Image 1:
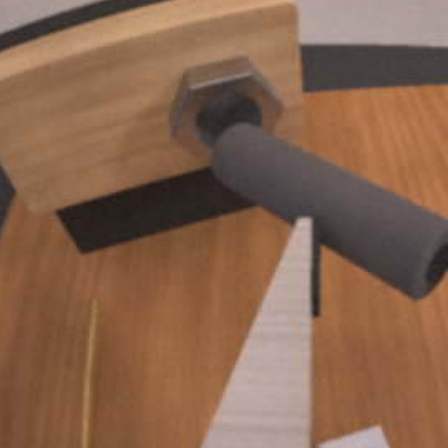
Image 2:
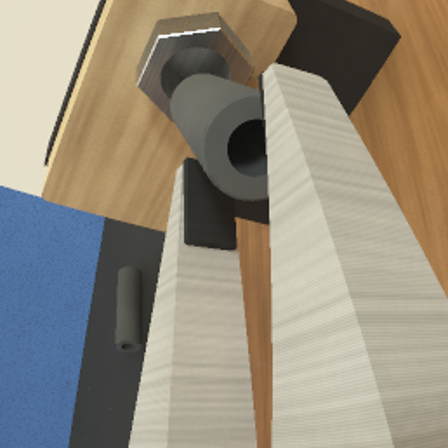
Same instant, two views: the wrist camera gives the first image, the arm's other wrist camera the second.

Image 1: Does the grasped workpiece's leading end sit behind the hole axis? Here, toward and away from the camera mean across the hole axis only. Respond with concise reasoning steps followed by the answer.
Image 1: tip at (237, 154), hole at (228, 122)
Image 2: tip at (202, 106), hole at (195, 78)
Let g be the gap along the axis, d the offset away from image 1's camera, and s the offset to the right in image 1
s ≈ -0.4 mm
In image 1 it looks 8.6 mm out along the axis: 0.62 g + 0.79 d = 8.6
In image 2 it looks 0.9 mm across the axis (right is positive): 0.91 d + 0.42 s = 0.9
Solving: g = 12.4 mm, d = 1.2 mm
So: Yes
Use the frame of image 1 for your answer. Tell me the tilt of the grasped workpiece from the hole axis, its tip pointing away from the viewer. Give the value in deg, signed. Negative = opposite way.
6
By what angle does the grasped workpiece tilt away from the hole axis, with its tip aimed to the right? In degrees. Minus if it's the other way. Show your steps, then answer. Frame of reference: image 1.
Tip at (237, 154)
50 mm back along its center line: (391, 237)
If it were straight, that would be at (293, 315)
The difference has a component of 119.0 px to the right
At about 4.97 px/mm, that's 119.0 / 4.97 = 23.9 mm
Its tail end leans asin(23.9 / 50) = 29° that way, so its tip points to the left
So: -29
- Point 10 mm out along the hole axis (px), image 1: (235, 144)
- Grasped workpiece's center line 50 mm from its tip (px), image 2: (241, 136)
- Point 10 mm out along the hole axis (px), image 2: (198, 98)
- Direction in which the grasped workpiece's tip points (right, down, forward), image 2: [-0.07, -0.09, 0.99]
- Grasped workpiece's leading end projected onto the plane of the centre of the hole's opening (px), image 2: (199, 80)
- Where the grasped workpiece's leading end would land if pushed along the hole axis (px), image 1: (228, 126)
